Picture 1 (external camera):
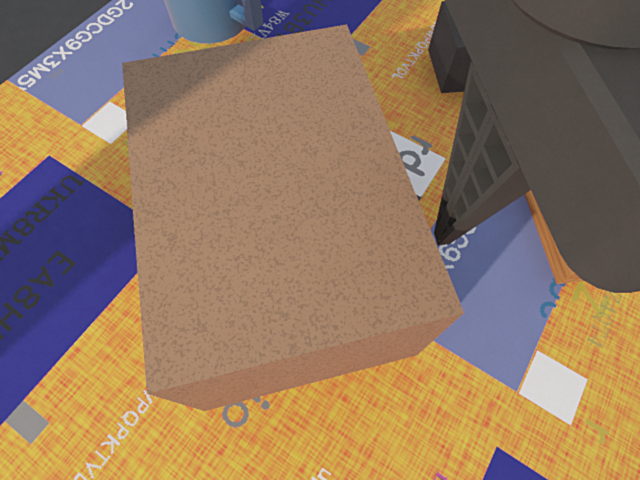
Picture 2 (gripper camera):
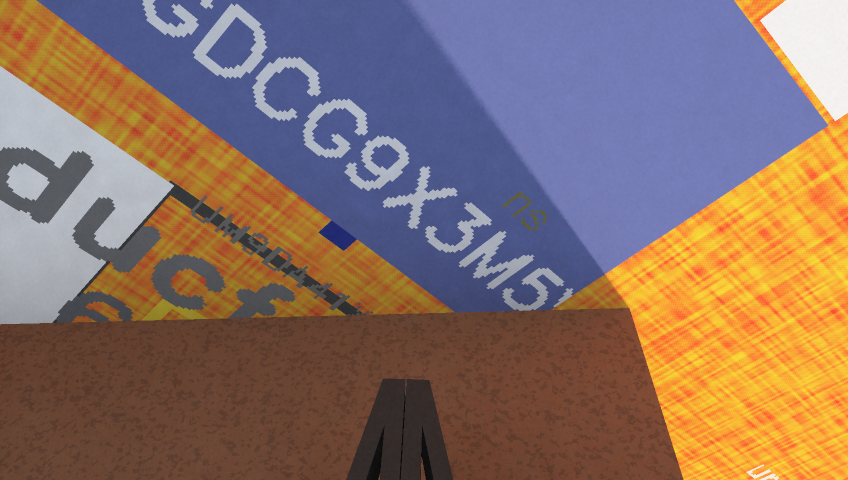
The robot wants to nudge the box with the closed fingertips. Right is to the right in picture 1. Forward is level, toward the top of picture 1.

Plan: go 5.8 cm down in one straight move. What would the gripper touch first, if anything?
The table
